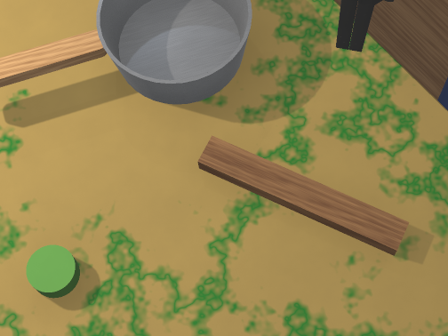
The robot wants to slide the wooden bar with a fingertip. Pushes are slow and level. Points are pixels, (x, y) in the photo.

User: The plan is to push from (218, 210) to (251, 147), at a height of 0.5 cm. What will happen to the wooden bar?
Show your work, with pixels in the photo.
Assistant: In the photo, it goes mostly up.
The center of mass is at (301, 194).
The push's line passes left of the center of mass.
Pushing up, left of the center of mass, turns it clockwise.
Answer: It slides, and turns clockwise by about 25° (seen from above).
